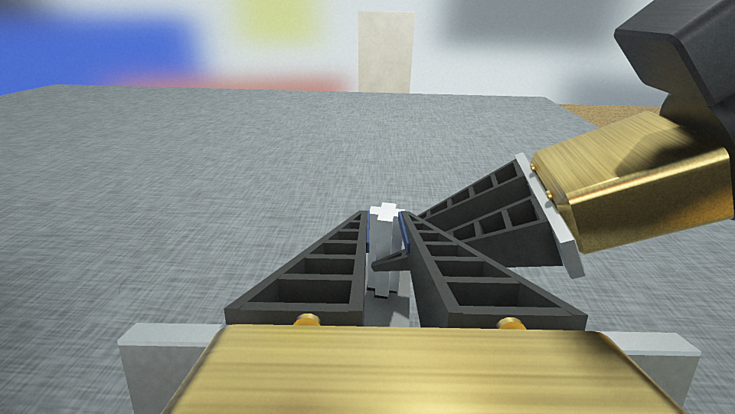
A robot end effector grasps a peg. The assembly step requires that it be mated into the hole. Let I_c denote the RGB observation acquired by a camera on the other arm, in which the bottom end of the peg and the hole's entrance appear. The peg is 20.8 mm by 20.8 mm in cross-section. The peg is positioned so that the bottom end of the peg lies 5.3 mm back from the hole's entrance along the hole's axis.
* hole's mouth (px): [381, 287]
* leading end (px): [383, 284]

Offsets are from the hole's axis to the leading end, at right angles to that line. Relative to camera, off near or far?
Near

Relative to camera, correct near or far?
Far
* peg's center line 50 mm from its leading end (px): [386, 222]
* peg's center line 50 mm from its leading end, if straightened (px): [386, 222]
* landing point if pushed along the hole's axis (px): [383, 290]

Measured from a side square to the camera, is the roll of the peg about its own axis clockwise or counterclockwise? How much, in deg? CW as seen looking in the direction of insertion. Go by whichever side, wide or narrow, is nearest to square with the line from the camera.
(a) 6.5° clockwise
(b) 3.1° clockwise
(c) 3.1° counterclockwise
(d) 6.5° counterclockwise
a
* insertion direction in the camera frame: [-0.01, 0.87, 0.50]
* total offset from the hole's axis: 4 mm
